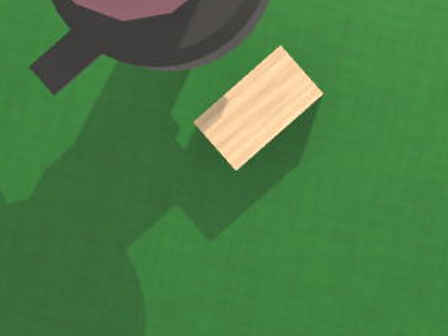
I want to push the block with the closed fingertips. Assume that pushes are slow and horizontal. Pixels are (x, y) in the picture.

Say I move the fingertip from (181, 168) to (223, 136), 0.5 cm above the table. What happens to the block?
It slides along with almost no turn.
